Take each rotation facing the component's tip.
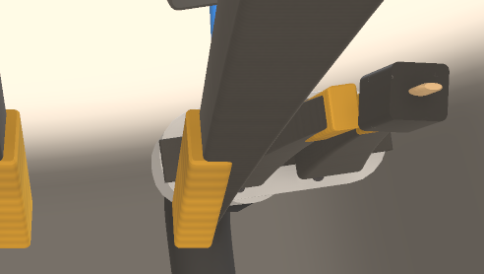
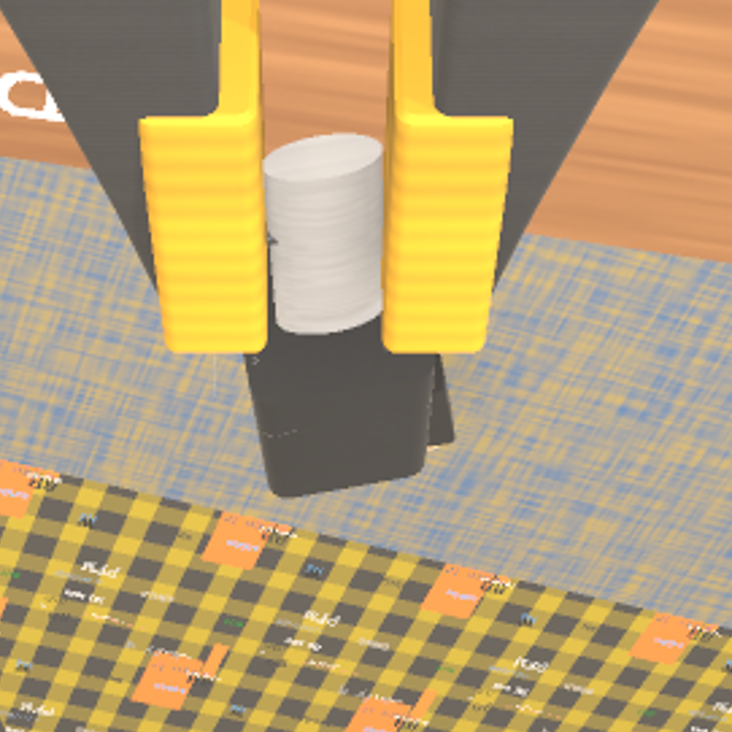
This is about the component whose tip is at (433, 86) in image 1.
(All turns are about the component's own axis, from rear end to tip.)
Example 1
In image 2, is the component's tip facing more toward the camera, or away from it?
away
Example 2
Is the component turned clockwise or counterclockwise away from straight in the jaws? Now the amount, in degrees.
clockwise, 10.4 degrees
